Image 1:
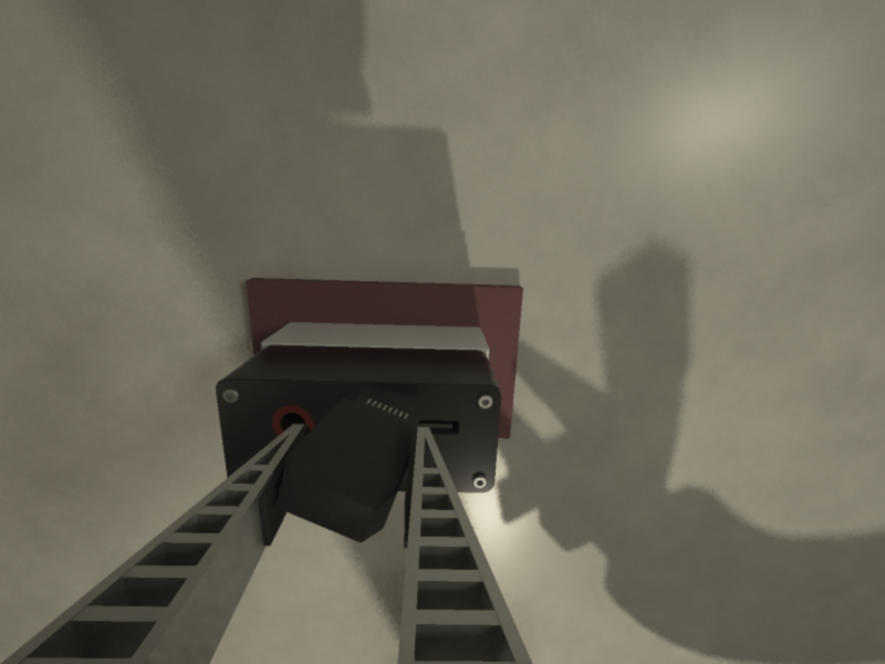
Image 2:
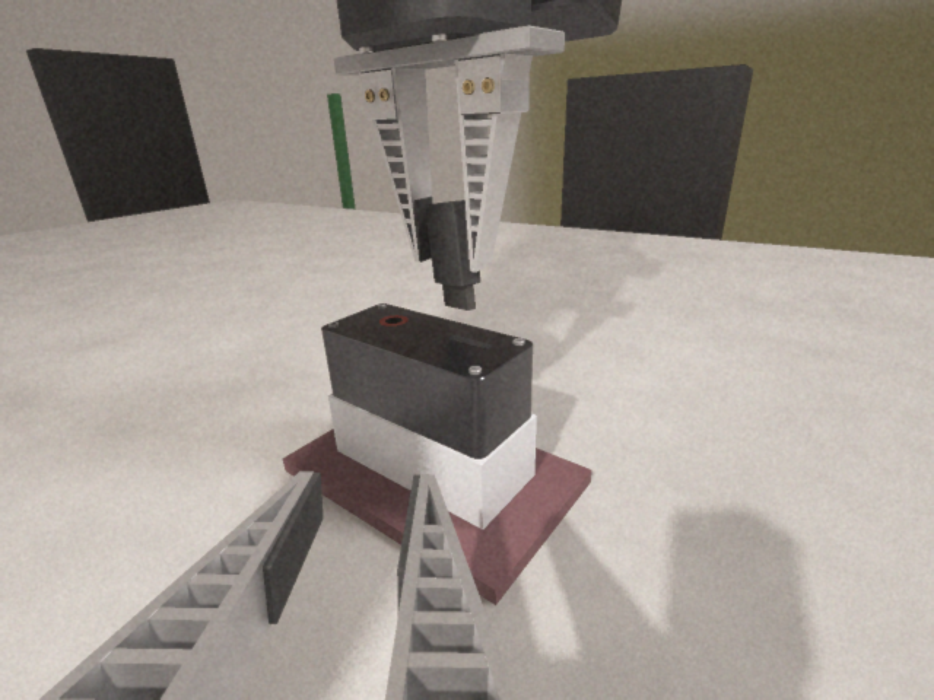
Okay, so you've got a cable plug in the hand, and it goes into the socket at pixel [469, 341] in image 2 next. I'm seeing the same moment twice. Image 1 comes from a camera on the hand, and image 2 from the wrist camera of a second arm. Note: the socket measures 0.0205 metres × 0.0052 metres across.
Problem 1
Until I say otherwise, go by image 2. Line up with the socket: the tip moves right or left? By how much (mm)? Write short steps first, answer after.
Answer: Tip at (459, 307), socket at (469, 341)
Gap along the axis ≈ 9.9 mm
Pushed straight in, it lands at (460, 327)
Its miss has a component of 8.2 px left
Scale that way ≈ 2.28 px/mm
Offset = 8.2 / 2.28 = 3.6 mm
So: Right, 3.6 mm

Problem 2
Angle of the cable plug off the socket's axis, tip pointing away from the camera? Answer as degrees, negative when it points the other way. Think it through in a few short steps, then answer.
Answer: If it were straight, the cable plug would be seen about 70° from end-on
It's seen about 78° from end-on
Its tail end leans 78 - 70 = 8° farther from the camera, so its tip points closer to the camera
So: -8

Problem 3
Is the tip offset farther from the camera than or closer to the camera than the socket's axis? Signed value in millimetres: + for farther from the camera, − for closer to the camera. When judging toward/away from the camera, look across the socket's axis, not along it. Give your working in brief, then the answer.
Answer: Image 2: tip at (459, 307), socket at (469, 341)
Image 1: tip at (387, 412), socket at (428, 426)
Let g be the gap along the axis, d the offset away from image 2's camera, and s the offset to the right in image 2
s ≈ -3.6 mm
In image 2 it looks 15.5 mm out along the axis: 0.91 g + 0.41 d = 15.5
In image 1 it looks -3.9 mm out along the axis: 0.49 g - 0.68 d - 0.54 s = -3.9
Solving: g = 9.9 mm, d = 15.8 mm
So: 15.8

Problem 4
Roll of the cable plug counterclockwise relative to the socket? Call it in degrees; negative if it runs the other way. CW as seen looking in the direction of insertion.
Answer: -18

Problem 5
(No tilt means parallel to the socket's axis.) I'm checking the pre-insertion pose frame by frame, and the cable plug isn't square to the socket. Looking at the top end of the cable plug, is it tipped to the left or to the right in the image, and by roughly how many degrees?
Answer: To the left, about 4°

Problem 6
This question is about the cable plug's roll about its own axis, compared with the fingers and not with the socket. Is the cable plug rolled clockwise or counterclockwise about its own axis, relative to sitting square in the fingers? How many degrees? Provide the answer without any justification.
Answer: Clockwise, 18°
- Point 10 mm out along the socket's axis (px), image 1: (428, 443)
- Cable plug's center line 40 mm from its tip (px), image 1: (335, 491)
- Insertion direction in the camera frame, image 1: [-0.01, -0.26, 0.96]
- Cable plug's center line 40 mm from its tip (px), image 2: (449, 214)
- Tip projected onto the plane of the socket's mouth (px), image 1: (390, 398)

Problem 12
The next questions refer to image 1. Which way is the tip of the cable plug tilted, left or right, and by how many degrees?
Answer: Right, 9 degrees

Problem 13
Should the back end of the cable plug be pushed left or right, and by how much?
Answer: Right, 9°
